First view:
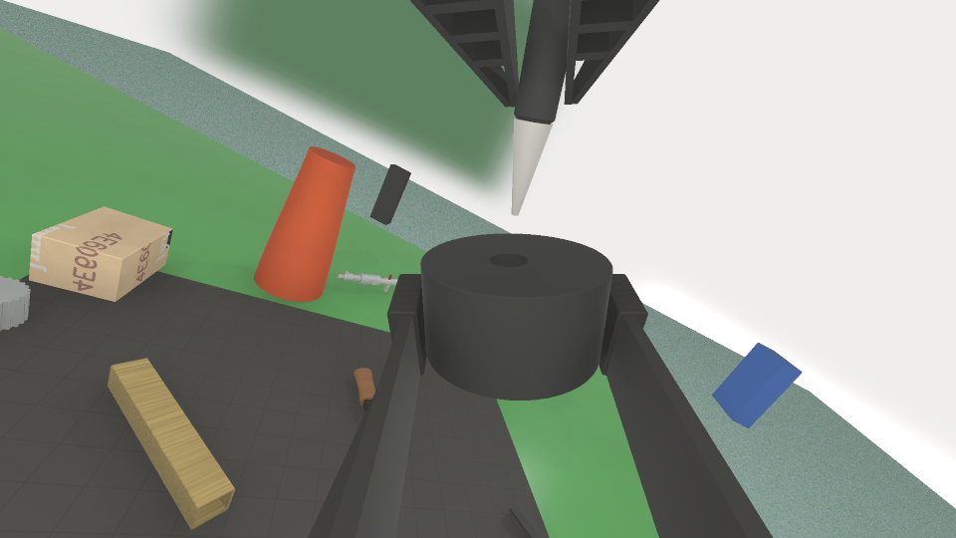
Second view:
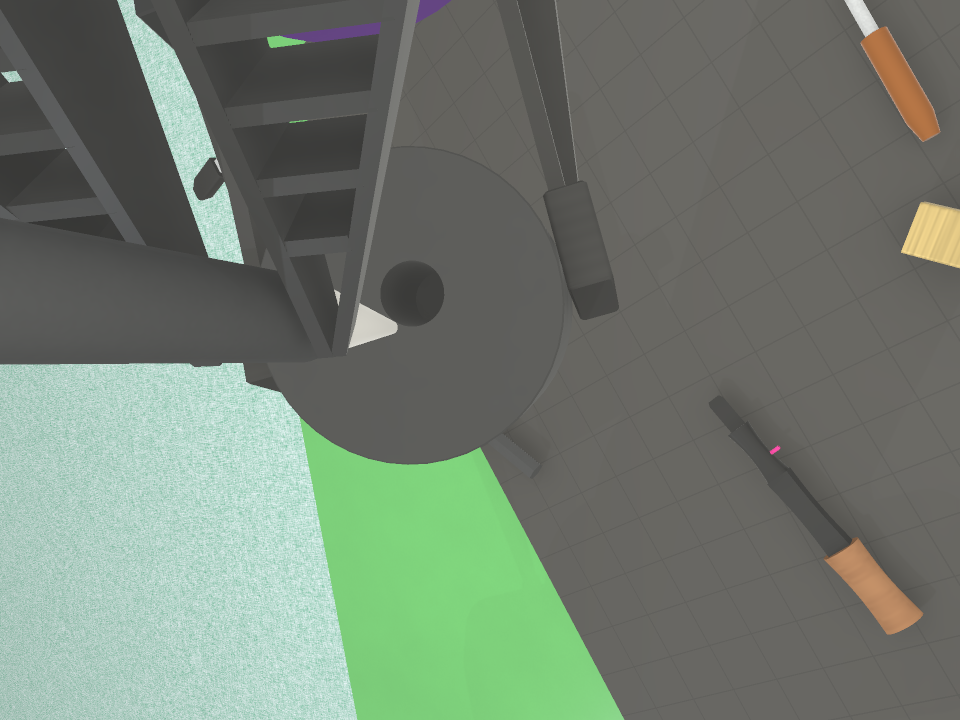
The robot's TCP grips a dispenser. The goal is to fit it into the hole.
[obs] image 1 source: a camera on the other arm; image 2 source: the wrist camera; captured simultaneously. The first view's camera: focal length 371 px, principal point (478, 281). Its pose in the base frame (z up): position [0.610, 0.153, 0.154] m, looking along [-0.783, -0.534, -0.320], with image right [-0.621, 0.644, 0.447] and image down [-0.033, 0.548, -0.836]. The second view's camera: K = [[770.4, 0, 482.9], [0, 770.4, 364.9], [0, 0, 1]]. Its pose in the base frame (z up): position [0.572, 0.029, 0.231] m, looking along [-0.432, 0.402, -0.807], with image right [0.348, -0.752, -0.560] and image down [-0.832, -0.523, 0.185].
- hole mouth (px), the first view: (508, 260)
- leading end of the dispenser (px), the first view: (514, 214)
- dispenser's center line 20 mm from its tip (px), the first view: (529, 142)
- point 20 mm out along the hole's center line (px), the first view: (511, 189)
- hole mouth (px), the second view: (412, 293)
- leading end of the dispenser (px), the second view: (391, 327)
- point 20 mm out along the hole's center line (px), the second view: (377, 287)
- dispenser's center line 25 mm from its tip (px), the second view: (306, 319)
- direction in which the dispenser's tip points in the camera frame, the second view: [0.32, -0.01, 0.95]
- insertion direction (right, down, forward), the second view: [0.16, -0.05, 0.99]
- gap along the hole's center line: 12 mm
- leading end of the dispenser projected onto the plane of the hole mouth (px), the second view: (411, 327)
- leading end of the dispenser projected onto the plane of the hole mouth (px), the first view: (513, 253)

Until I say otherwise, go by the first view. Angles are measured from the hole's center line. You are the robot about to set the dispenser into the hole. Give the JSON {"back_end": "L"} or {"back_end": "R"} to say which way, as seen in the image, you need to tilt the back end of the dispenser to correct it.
{"back_end": "L"}

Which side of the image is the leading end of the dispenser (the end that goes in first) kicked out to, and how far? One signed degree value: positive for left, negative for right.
9°

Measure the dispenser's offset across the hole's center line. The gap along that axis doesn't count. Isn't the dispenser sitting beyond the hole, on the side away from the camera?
Yes

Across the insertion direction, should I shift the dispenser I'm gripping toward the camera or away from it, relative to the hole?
I should shift it toward the camera.

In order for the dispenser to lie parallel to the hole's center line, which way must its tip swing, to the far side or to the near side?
near side

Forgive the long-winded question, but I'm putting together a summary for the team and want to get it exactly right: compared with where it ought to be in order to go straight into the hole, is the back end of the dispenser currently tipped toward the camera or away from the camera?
Toward
